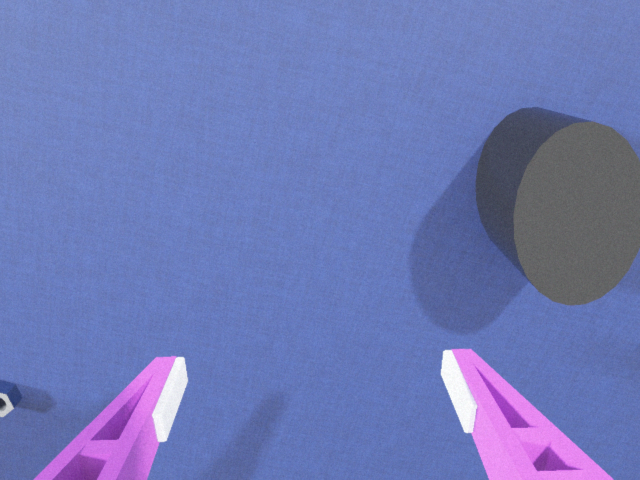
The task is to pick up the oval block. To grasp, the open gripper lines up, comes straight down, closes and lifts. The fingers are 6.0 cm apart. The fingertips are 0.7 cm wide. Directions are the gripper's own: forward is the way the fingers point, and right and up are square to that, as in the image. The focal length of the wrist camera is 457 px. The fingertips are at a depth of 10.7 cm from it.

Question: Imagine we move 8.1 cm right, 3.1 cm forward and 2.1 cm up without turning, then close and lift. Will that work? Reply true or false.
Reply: false
